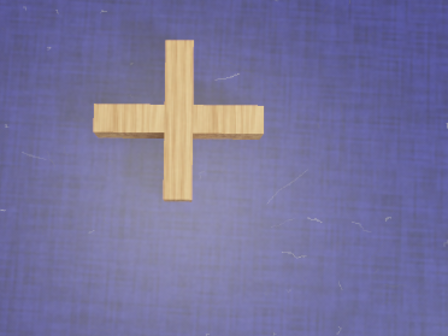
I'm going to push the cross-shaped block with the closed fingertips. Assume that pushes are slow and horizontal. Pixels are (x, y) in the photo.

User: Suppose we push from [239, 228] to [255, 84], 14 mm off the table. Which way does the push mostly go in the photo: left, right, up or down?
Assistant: up

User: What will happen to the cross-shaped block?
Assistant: It slides, and turns counterclockwise by about 35° (seen from above).
